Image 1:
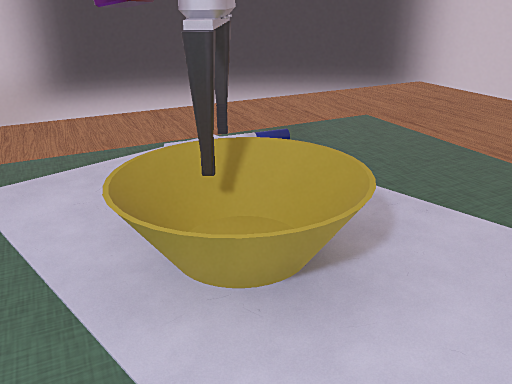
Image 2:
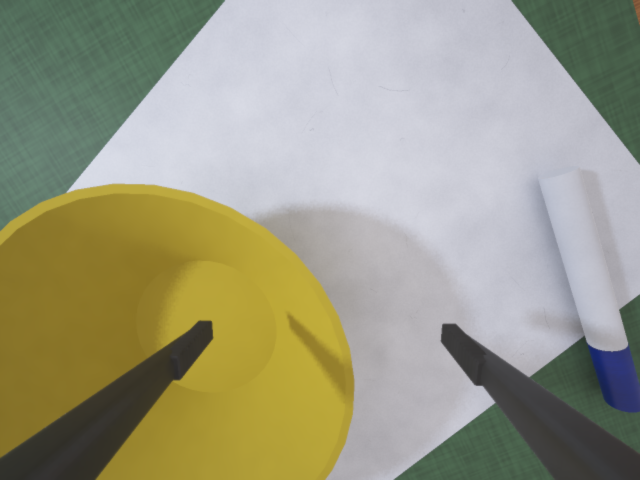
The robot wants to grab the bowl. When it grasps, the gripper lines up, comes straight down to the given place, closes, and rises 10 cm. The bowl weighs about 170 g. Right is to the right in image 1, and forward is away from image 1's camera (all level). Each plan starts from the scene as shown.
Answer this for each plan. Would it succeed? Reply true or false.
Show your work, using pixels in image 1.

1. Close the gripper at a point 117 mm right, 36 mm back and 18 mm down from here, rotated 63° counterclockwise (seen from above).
Open fingertips: (315, 177) and (448, 200)
Their height above the table: 28 mm
Way in: a finger hits the bowl at (317, 144).
Answer: false

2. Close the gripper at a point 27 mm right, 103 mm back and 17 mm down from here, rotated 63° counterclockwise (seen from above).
Open fingertips: (184, 217) and (328, 252)
Their height above the table: 29 mm
Way in: a finger hits the bowl at (338, 216).
Answer: false
